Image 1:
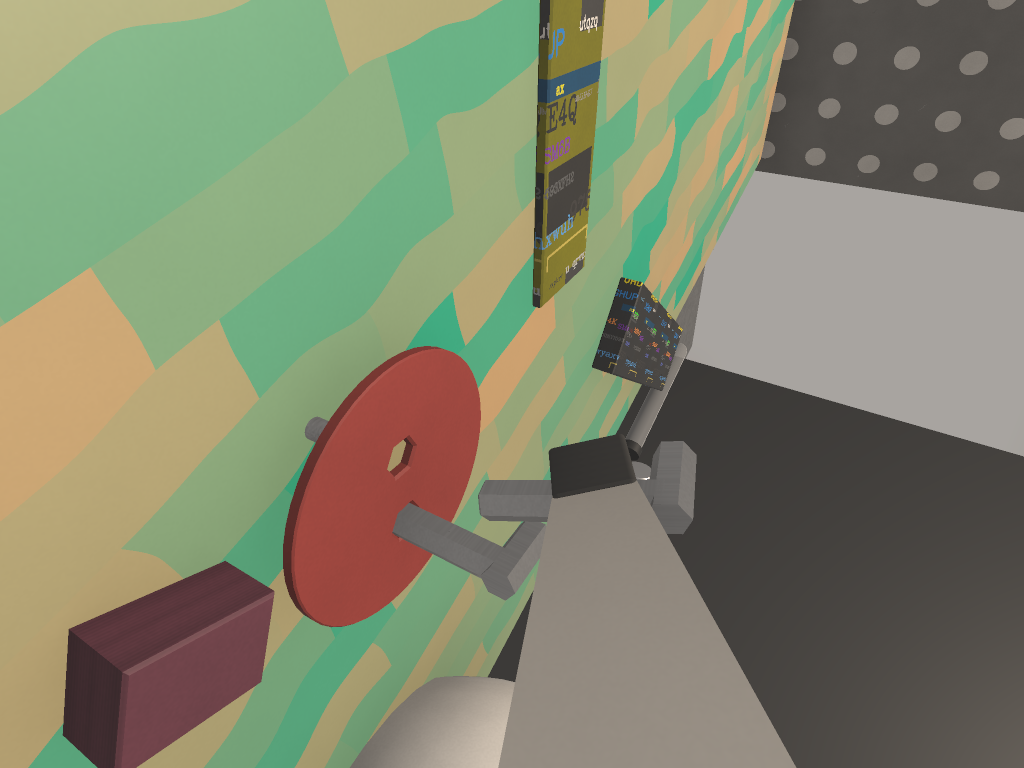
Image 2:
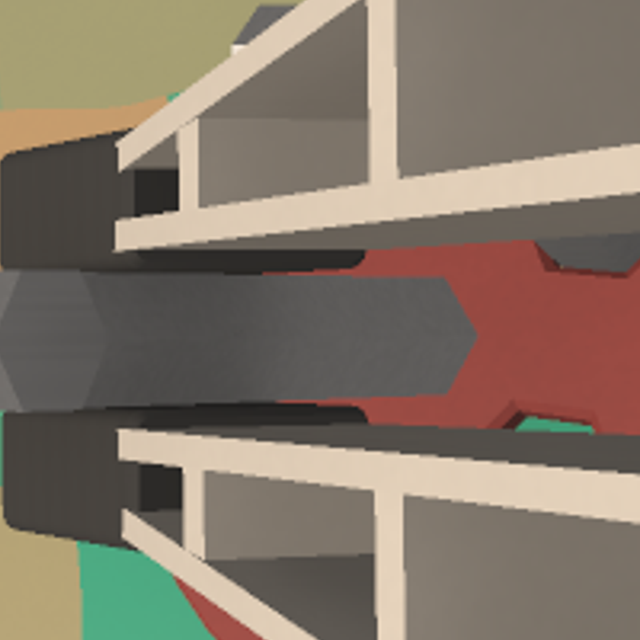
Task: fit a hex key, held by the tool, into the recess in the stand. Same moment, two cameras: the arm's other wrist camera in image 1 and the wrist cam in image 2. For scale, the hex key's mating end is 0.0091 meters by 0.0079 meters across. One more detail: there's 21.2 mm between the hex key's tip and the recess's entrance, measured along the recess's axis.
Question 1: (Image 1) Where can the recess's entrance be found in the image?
[402, 458]
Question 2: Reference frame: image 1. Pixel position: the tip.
[485, 500]
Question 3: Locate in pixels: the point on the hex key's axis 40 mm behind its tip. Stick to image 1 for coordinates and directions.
[671, 502]
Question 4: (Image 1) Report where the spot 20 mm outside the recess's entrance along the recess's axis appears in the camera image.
[476, 490]
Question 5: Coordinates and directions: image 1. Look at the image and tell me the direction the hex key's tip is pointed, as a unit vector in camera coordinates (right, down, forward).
[-0.92, 0.07, 0.38]
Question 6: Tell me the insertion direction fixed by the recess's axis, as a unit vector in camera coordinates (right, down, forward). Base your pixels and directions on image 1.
[-0.87, -0.30, 0.39]
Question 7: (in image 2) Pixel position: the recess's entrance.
[537, 466]
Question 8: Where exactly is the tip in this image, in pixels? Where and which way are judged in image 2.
[418, 336]
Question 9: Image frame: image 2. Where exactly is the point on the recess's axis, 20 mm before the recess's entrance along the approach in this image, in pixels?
[441, 398]
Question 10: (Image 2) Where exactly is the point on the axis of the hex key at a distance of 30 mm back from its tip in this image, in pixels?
[109, 339]
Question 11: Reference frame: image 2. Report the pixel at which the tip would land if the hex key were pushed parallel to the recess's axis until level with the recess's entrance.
[521, 413]
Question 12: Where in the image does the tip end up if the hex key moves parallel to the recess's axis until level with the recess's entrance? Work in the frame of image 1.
[408, 466]
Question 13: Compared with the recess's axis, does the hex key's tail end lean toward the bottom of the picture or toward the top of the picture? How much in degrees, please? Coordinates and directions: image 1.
Up, 21°
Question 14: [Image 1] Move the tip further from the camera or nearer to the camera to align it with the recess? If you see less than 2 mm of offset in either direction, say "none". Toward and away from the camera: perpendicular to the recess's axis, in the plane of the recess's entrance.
Nearer
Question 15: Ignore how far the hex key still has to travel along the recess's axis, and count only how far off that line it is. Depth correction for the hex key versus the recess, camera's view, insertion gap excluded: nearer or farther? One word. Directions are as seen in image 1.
nearer
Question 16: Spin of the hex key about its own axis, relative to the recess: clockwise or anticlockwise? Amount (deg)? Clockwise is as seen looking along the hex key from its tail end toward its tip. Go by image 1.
Anticlockwise, 6°
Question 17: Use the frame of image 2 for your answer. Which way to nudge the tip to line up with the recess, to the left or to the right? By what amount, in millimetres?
0 mm
